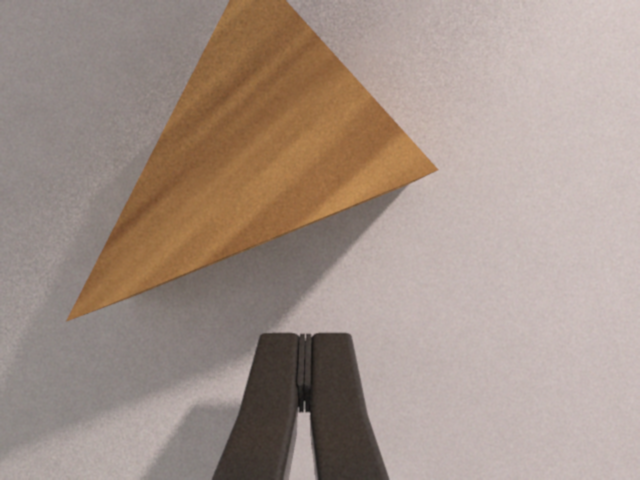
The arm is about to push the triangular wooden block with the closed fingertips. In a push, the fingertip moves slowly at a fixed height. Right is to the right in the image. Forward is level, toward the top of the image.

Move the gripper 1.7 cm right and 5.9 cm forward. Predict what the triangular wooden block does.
It slides, and turns counterclockwise by about 35° (seen from above).

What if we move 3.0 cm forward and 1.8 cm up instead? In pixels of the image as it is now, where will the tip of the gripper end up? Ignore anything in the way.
(303, 224)

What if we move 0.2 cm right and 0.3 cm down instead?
(313, 344)

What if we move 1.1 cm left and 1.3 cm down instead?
(267, 335)
